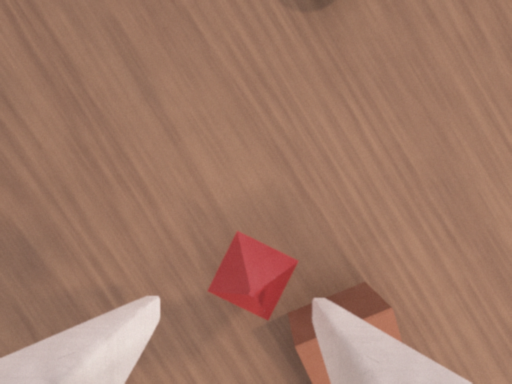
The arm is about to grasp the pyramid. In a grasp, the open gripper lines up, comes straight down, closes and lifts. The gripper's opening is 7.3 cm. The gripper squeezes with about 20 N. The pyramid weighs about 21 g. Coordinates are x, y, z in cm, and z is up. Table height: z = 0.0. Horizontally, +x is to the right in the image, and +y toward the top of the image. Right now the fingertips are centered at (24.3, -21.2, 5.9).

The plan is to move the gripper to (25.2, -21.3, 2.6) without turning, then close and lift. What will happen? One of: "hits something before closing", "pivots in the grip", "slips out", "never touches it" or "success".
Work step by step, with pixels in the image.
Open fingertips: (194, 284) and (317, 285)
Their height above the table: 2.6 cm
Way in: clear.
The fingers overlap it by 0.3 cm from their tips.
They meet a corner or a slope.
That's too steep for friction to hold.
Answer: slips out
